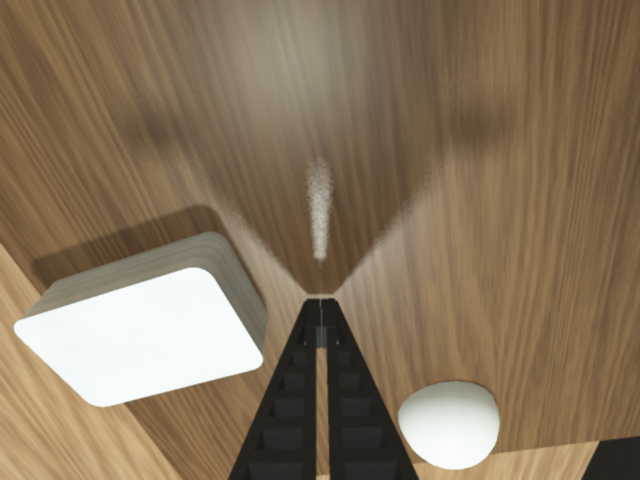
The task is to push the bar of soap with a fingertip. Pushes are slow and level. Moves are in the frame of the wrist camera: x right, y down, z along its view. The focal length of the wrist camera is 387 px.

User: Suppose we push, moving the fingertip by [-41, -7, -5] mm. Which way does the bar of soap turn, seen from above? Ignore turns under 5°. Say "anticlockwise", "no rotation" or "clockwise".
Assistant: anticlockwise

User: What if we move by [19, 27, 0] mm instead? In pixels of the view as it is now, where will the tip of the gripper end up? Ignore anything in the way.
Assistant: [368, 374]
